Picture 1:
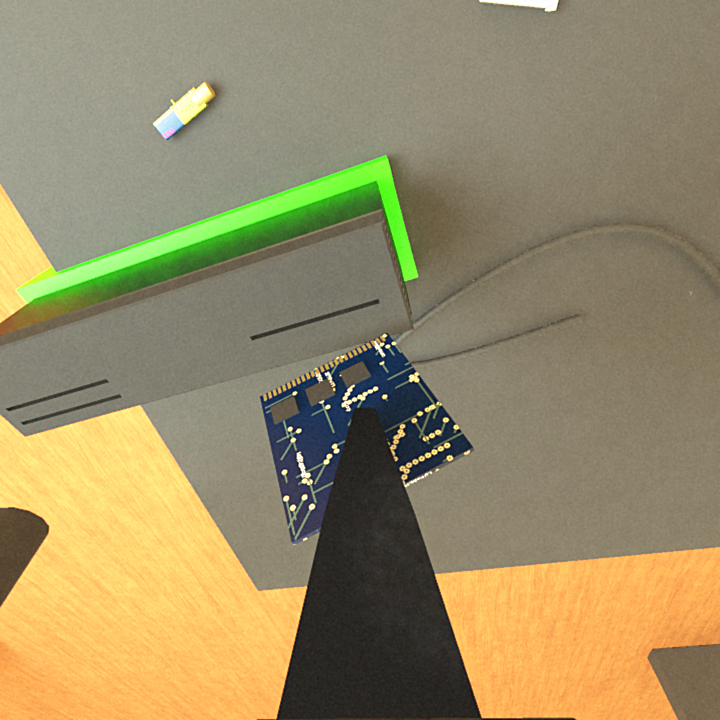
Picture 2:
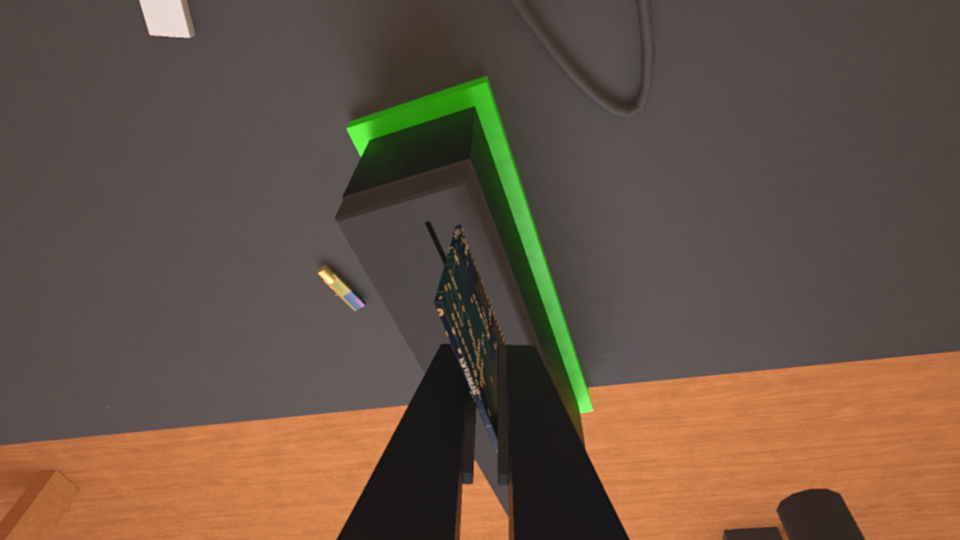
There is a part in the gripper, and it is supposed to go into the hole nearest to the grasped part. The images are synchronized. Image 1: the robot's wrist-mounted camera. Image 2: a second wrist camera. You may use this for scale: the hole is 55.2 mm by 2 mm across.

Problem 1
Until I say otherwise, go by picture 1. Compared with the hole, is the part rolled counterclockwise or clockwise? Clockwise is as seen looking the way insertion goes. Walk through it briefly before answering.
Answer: Across its leading end, its midline runs from (262, 396) to (386, 334)
Matched to the hole, that would run from (261, 395) to (386, 336)
So it's rolled about 2° counterclockwise
Final answer: Counterclockwise
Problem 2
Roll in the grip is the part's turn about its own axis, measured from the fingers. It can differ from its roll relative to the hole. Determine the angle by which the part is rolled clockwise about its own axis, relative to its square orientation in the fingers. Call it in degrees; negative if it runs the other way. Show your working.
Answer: Across its leading end, its midline runs from (262, 396) to (386, 334)
Square in the fingers, that would run from (254, 378) to (388, 353)
So it's rolled about 20° counterclockwise
Final answer: -20
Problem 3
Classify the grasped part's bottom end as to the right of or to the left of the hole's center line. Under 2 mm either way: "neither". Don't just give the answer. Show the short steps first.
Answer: Leading end at (324, 365), hole at (313, 320)
Gap along the axis ≈ 15.2 mm
Pushed straight in, it lands at (327, 344)
Its miss has a component of 16.9 px right
Scale that way ≈ 2.46 px/mm
Offset = 16.9 / 2.46 = 6.9 mm
Final answer: Right
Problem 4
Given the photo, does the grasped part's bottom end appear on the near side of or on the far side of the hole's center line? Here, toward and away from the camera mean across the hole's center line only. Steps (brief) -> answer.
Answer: Picture 1: leading end at (324, 365), hole at (313, 320)
Picture 2: leading end at (487, 302), hole at (456, 285)
Let g be the gap along the axis, d the offset away from picture 1's camera, and s the offset to the right in picture 1
s ≈ 6.9 mm
In picture 1 it looks 16.3 mm out along the axis: 0.5 g + 0.86 d - 0.04 s = 16.3
In picture 2 it looks 4.6 mm out along the axis: 0.63 g + 0.04 d - 0.78 s = 4.6
Solving: g = 15.2 mm, d = 10.4 mm
Final answer: Far side
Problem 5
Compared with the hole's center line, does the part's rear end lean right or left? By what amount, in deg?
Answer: 18° right
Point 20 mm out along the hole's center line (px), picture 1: (308, 348)
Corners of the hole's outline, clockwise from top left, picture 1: (250, 336), (377, 299), (379, 303), (252, 340)
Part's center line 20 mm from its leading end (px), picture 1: (339, 397)
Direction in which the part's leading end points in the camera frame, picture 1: [-0.32, -0.55, 0.77]
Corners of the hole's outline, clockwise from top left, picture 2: (424, 223), (430, 221), (483, 337), (478, 338)
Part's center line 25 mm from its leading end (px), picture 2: (486, 336)
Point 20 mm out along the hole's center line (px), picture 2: (452, 323)
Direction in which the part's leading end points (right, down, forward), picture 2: [0.03, -0.32, 0.95]
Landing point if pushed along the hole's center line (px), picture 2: (488, 273)
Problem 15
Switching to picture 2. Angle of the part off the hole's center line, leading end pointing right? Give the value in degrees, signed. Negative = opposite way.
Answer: 1
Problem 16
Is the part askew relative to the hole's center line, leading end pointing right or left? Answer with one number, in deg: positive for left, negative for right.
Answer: -1
